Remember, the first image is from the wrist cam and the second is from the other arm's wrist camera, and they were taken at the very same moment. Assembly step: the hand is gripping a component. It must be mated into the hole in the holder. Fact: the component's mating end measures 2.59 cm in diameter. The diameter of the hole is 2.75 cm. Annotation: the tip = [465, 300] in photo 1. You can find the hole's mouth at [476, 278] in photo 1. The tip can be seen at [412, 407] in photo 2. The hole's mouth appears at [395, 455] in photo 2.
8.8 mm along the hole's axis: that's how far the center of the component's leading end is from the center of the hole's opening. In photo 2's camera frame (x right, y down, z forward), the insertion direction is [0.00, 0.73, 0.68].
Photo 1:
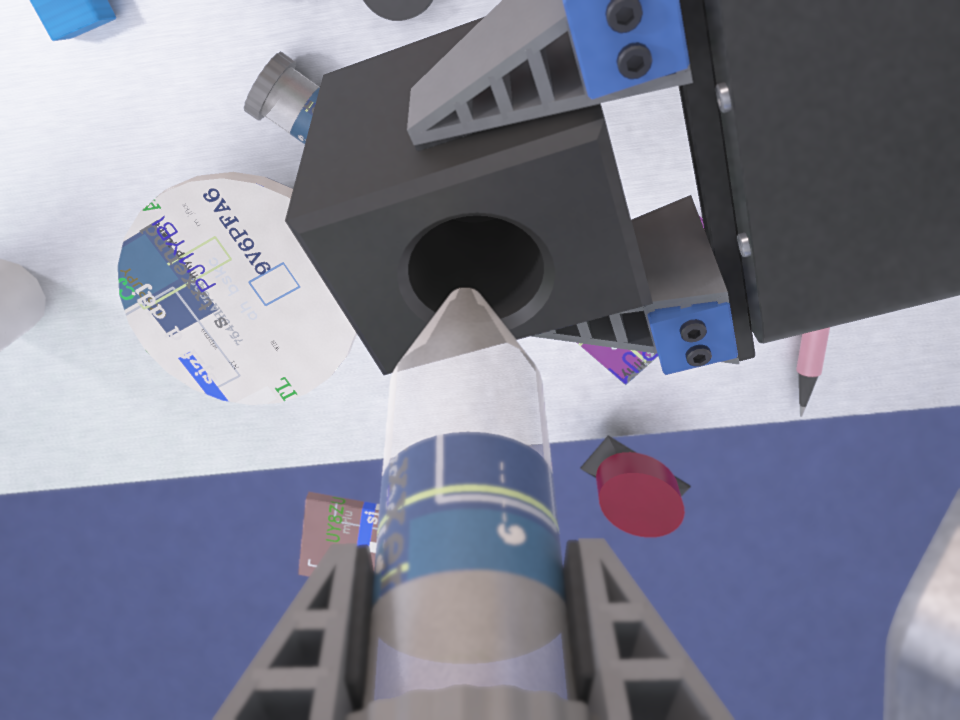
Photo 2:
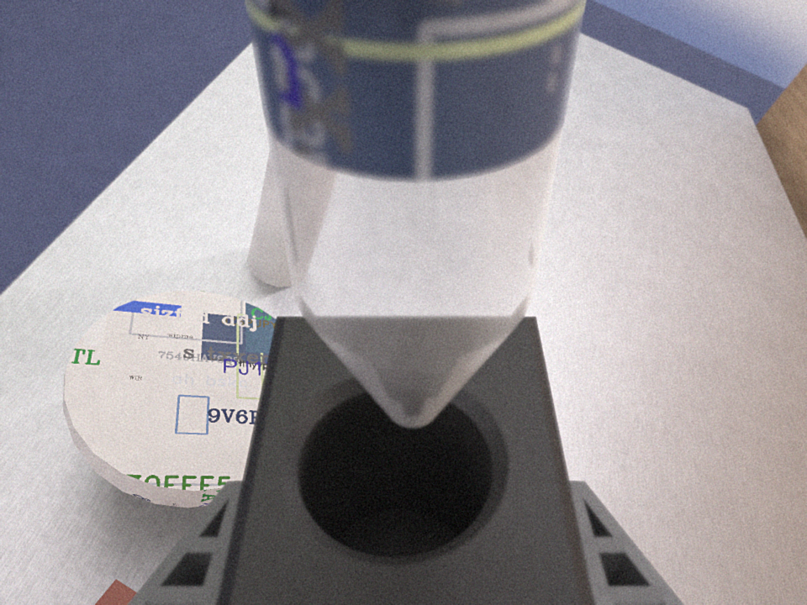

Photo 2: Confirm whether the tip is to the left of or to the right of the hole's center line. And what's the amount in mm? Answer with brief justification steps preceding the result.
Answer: Tip at [412, 407], hole at [395, 455]
Gap along the axis ≈ 8.8 mm
Pushed straight in, it lands at [412, 445]
Its miss has a component of 17.3 px right
Scale that way ≈ 7.16 px/mm
Offset = 17.3 / 7.16 = 2.4 mm
So: 2.4 mm right
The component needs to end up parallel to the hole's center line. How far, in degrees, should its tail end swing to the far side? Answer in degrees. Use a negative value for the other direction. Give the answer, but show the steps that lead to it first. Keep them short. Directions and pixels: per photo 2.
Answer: If it were straight, the component would be seen about 38° from end-on
It's seen about 38° from end-on
Its tail end leans 38 - 38 = 0°
So: 0
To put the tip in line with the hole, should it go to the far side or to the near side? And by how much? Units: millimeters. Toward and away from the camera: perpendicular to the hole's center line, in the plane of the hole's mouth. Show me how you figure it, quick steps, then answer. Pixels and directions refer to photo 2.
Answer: Photo 2: tip at [412, 407], hole at [395, 455]
Photo 1: tip at [465, 300], hole at [476, 278]
Let g be the gap along the axis, d the offset away from photo 2's camera, and s the offset to the right in photo 2
s ≈ 2.4 mm
In photo 2 it looks 6.1 mm out along the axis: 0.56 g + 0.83 d - 0.02 s = 6.1
In photo 1 it looks -2.2 mm across the axis (right is positive): -0.95 d - 0.32 s = -2.2
Solving: g = 8.7 mm, d = 1.5 mm
So: 1.5 mm to the near side
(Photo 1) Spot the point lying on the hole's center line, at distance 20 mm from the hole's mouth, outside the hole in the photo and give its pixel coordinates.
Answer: [478, 348]
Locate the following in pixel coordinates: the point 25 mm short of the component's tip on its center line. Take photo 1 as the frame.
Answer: [466, 398]
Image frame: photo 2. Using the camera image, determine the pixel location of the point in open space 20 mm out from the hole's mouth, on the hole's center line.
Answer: [392, 358]
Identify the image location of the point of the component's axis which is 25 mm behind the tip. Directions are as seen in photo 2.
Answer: [413, 260]
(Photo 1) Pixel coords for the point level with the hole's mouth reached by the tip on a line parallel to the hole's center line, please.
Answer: [464, 272]
